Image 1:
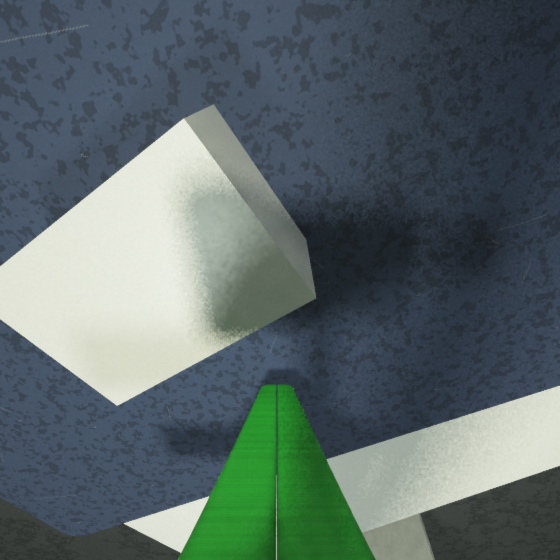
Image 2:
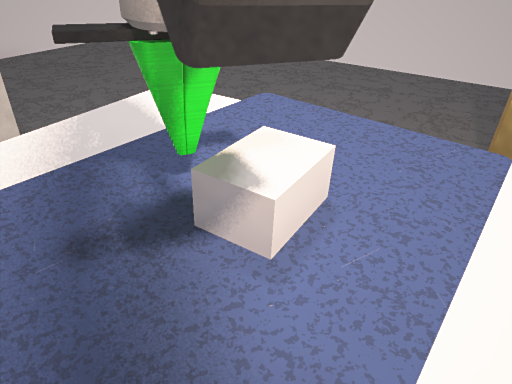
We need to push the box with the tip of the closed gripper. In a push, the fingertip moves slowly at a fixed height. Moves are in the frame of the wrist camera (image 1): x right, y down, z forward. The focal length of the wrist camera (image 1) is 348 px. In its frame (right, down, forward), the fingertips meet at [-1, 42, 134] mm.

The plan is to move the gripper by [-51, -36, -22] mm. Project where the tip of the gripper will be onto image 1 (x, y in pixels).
[120, 297]

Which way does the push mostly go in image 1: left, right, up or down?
left

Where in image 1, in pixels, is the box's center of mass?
[163, 262]

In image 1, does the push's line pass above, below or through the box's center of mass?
Below it

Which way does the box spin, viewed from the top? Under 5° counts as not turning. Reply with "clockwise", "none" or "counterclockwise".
clockwise

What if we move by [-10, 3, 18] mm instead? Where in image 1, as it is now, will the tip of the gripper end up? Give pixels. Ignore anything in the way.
[254, 381]
